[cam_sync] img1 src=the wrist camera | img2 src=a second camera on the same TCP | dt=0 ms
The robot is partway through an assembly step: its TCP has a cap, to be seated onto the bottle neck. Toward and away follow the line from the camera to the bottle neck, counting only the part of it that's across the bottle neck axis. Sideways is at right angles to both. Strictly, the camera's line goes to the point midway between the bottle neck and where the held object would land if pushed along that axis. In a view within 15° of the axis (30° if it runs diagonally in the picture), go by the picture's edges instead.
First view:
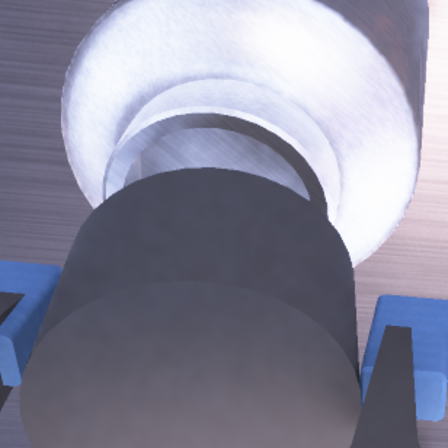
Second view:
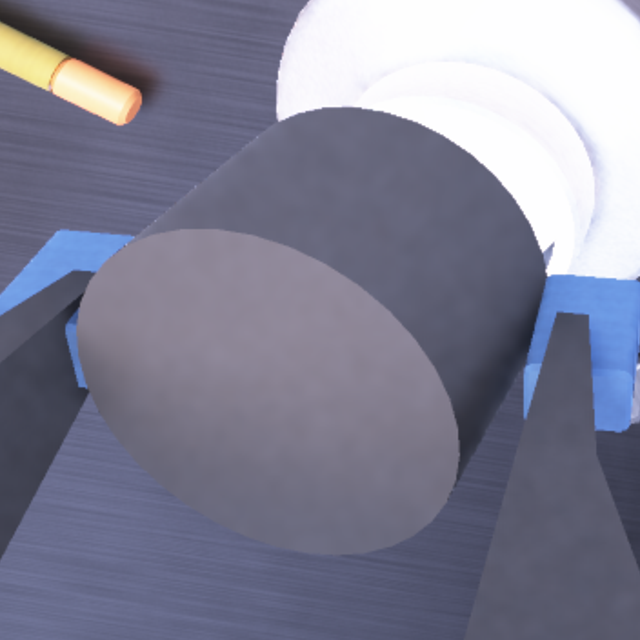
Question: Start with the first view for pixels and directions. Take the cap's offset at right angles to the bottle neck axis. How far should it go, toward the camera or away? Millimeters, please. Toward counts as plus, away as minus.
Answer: +2.4 mm
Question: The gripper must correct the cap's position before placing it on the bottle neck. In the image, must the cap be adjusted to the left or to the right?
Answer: To the left
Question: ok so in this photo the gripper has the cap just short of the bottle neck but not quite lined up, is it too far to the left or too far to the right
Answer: too far to the right
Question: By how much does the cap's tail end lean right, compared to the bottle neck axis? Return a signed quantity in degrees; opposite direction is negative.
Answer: 7
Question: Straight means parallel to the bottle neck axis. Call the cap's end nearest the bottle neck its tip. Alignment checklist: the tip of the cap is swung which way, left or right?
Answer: left
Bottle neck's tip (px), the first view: [218, 211]
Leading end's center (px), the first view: [216, 286]
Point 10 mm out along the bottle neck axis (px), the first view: [204, 248]
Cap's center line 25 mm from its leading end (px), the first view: [197, 410]
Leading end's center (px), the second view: [386, 261]
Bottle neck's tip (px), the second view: [443, 222]
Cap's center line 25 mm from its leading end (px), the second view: [267, 402]
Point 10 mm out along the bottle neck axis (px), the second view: [419, 268]
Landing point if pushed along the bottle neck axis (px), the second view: [424, 196]
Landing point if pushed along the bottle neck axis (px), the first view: [236, 232]
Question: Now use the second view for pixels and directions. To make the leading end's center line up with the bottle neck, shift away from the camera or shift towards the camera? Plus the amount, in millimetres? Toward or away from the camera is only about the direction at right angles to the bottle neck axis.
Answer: Away, 2.1 mm
